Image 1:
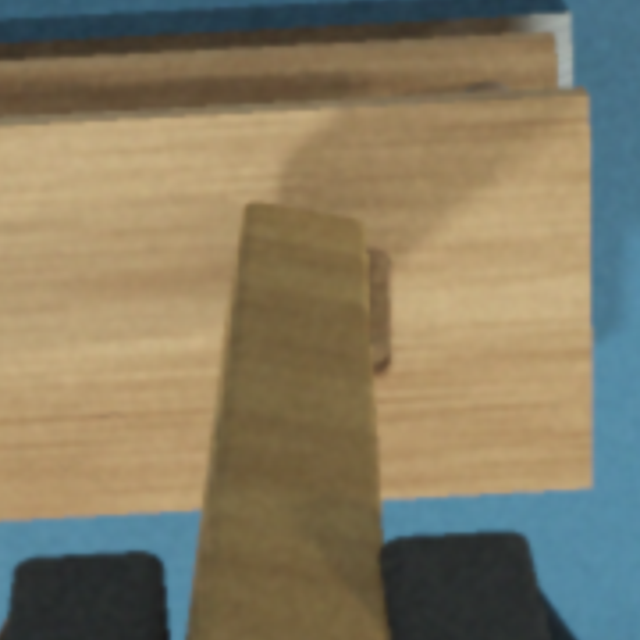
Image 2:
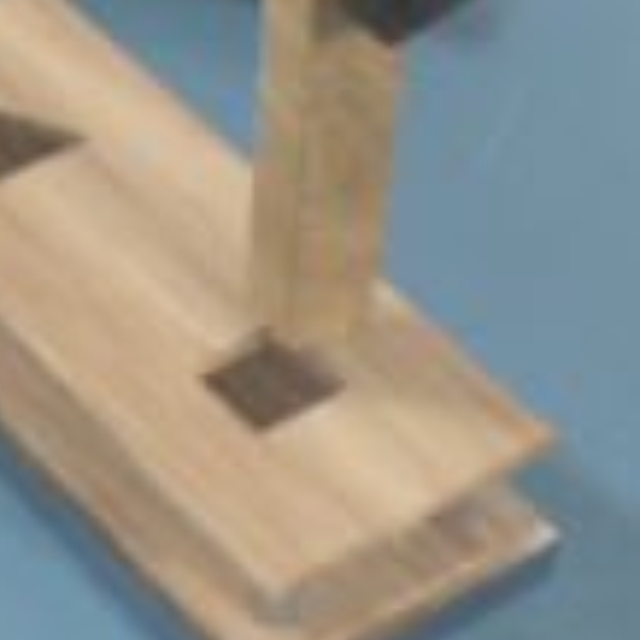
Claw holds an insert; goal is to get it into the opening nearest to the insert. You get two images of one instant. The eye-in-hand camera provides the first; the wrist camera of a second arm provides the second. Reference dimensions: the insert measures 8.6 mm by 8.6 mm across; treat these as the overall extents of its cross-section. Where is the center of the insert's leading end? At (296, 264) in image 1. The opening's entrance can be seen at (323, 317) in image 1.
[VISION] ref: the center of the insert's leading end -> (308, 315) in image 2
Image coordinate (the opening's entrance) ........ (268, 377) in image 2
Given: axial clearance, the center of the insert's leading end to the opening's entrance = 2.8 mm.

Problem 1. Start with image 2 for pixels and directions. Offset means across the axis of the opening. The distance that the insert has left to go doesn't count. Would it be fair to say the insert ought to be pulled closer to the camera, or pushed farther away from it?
pulled
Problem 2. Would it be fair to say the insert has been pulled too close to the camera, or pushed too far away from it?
pushed
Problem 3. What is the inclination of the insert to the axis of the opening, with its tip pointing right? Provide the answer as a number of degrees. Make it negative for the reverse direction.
0
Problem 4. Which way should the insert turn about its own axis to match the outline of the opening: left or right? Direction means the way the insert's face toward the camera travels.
Right
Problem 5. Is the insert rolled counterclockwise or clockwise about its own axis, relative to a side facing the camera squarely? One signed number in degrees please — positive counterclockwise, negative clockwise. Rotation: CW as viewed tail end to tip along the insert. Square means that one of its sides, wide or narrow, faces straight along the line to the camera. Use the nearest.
30
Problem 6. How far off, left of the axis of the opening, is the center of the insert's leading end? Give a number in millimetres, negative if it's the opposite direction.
-3.0
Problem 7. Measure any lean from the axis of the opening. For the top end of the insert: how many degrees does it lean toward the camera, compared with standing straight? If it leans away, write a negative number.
-5°
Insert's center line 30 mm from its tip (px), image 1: (285, 533)
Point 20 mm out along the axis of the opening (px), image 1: (345, 495)
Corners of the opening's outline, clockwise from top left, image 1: (252, 257), (388, 250), (393, 375), (258, 382)
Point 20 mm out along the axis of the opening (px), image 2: (282, 200)
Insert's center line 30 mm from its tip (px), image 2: (332, 18)
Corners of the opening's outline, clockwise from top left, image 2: (189, 367), (277, 322), (347, 387), (258, 434)
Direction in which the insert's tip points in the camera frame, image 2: [-0.03, 0.73, 0.69]
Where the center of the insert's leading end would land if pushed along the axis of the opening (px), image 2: (306, 338)
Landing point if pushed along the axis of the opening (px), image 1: (294, 245)
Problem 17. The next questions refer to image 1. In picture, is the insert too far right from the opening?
No
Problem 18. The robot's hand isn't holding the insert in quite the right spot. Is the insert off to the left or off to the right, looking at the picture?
It's off to the left.
